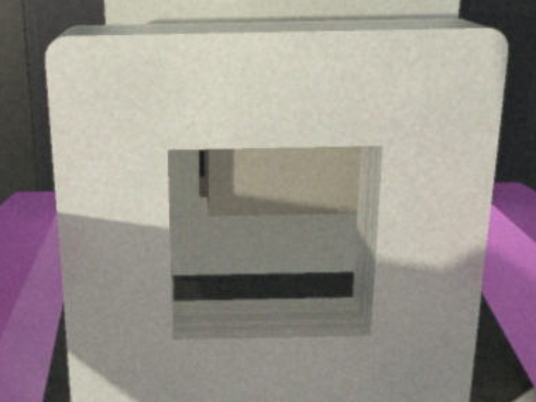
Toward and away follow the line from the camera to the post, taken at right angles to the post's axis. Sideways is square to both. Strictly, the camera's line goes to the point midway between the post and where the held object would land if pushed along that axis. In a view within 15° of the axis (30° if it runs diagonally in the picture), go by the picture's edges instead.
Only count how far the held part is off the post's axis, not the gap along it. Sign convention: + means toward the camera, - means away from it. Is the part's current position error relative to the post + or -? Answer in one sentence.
The error is -.

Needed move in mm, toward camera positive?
7.5 mm

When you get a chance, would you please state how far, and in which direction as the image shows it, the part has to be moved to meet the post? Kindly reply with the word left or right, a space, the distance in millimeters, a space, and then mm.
right 7.6 mm
